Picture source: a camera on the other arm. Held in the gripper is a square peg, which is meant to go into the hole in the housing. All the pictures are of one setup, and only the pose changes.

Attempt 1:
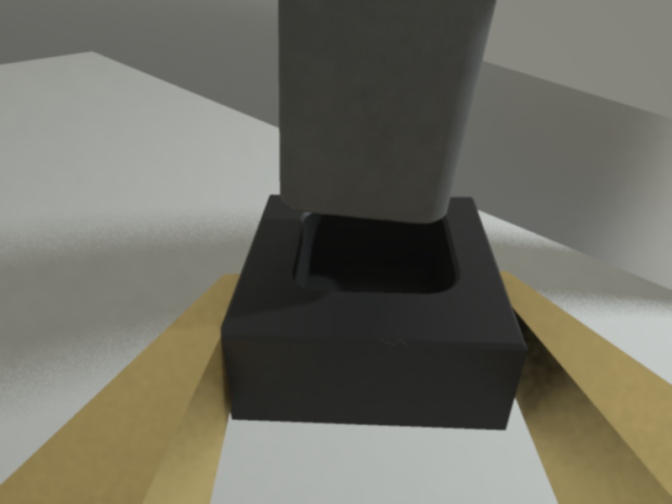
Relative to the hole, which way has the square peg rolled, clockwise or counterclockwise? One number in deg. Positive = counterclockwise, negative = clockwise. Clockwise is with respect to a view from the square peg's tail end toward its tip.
-2
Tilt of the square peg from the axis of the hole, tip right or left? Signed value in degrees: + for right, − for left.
-5
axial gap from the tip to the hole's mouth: 19.4 mm

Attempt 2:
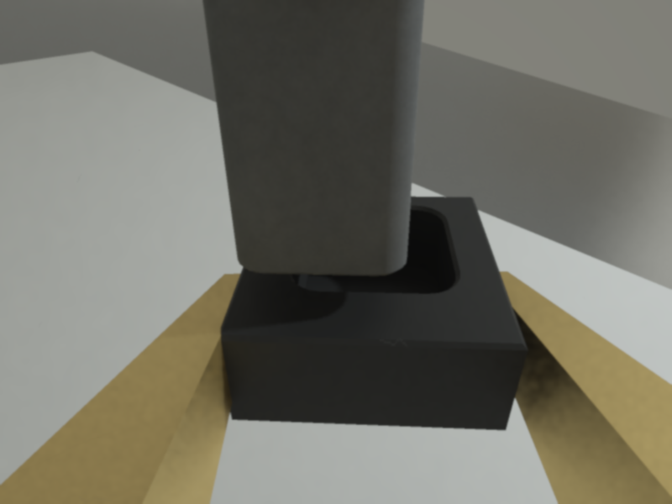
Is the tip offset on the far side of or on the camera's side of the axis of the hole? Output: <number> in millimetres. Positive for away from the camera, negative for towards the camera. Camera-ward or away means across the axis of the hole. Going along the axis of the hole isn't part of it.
-8.2
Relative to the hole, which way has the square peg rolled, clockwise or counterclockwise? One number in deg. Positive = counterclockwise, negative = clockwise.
0
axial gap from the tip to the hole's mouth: 7.8 mm

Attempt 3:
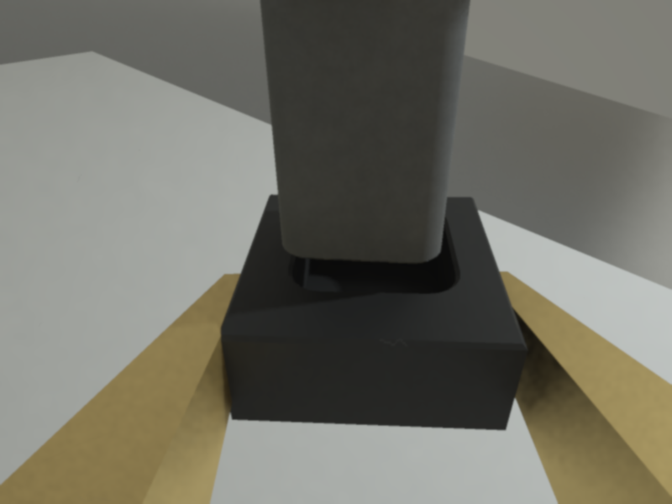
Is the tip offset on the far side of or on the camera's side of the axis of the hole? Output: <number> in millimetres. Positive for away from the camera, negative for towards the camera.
0.1
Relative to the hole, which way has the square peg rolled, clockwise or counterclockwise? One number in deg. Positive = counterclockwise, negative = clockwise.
-3
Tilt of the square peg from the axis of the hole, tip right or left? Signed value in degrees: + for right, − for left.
0
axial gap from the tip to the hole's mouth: 6.5 mm

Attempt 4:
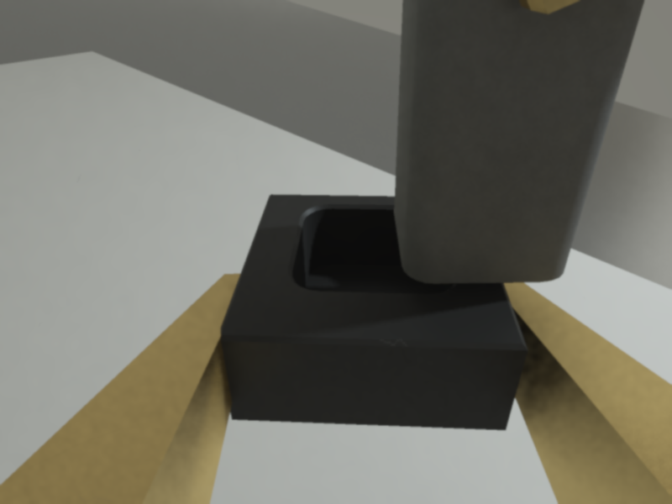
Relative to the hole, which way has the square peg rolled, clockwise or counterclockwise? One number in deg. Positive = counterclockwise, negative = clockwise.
2
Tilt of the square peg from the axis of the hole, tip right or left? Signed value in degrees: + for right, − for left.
1
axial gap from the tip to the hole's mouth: 3.1 mm
